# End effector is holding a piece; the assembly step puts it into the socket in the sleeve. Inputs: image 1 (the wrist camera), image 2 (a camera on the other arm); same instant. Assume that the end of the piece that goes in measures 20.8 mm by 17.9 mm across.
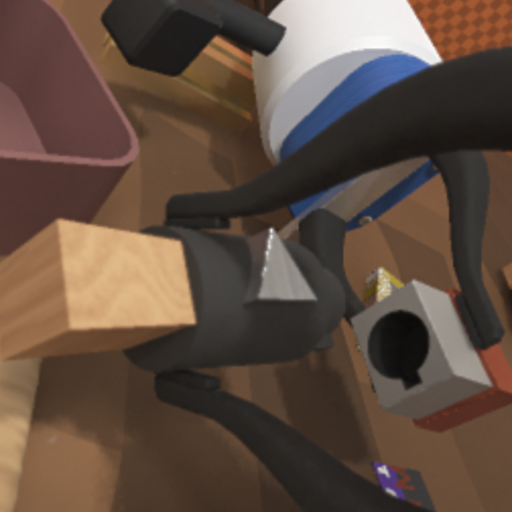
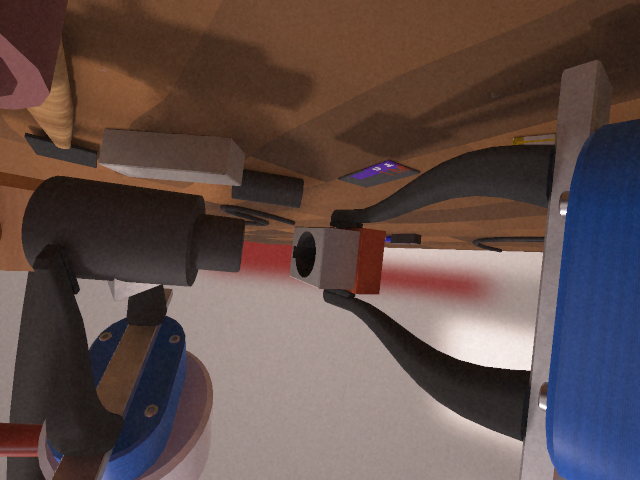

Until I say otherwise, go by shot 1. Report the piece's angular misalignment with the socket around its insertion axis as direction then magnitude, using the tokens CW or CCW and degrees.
CW 14.5
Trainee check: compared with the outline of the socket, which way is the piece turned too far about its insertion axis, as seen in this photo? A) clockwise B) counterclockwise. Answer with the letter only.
A
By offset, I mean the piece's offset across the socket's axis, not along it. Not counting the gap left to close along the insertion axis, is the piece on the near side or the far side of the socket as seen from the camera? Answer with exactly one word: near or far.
far
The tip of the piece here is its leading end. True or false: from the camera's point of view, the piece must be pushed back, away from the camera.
False
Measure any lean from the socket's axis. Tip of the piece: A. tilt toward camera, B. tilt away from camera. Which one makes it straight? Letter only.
A
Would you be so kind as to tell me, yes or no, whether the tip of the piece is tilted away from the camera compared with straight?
Yes
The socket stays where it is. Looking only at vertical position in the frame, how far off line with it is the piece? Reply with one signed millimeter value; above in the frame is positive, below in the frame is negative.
+3 mm
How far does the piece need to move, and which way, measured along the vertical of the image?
3 mm toward the bottom
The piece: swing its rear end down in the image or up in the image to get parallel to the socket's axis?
up
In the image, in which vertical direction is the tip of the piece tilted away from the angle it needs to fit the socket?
Up
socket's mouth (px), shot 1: (397, 344)
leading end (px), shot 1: (315, 302)
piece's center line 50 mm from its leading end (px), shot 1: (159, 298)
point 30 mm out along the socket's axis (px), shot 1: (316, 317)
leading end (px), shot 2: (242, 245)
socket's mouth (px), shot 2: (305, 254)
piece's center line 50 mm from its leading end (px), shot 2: (67, 227)
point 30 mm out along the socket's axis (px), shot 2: (227, 248)
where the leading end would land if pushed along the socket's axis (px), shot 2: (312, 251)
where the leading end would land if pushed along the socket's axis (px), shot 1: (384, 326)
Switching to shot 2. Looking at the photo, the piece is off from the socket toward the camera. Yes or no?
Yes
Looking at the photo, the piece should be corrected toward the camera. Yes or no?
No
